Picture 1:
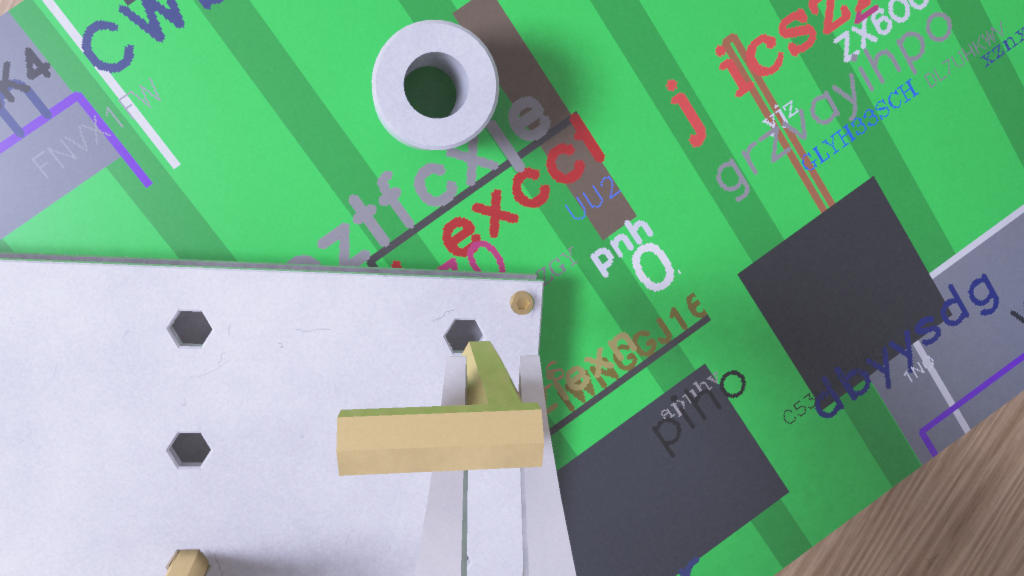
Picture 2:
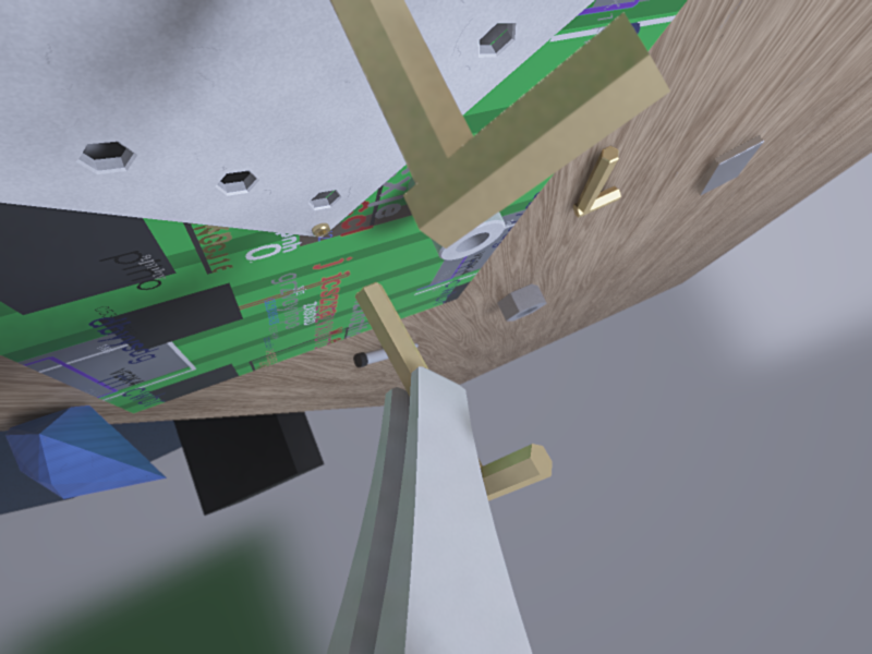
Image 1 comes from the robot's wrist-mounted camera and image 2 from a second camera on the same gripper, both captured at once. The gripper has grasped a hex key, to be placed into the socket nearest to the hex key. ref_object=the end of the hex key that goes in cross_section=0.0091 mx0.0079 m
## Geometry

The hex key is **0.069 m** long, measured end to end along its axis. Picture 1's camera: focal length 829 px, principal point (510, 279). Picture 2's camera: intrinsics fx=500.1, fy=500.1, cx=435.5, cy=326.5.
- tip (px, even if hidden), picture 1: (479, 359)
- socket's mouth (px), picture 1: (464, 337)
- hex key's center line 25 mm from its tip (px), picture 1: (487, 381)
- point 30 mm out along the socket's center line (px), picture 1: (478, 367)
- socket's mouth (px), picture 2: (325, 200)
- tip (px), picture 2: (367, 289)
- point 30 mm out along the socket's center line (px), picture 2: (362, 287)
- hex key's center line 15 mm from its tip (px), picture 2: (391, 333)
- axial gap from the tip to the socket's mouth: 31 mm
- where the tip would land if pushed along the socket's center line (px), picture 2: (329, 201)
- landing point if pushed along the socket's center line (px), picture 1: (465, 329)

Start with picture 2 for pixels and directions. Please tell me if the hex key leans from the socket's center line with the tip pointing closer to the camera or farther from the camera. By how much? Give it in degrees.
1.4° closer

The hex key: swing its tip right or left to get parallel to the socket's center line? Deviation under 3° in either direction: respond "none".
right

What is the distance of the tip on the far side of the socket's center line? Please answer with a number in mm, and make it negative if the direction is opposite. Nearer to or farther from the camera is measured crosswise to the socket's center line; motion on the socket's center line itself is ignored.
2

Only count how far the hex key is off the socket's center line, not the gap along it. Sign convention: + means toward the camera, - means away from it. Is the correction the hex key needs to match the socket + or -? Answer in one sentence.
The correction is +.

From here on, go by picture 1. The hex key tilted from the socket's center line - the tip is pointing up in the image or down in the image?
down

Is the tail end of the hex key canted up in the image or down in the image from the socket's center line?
up

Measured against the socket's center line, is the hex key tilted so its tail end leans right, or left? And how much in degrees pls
3.4° left
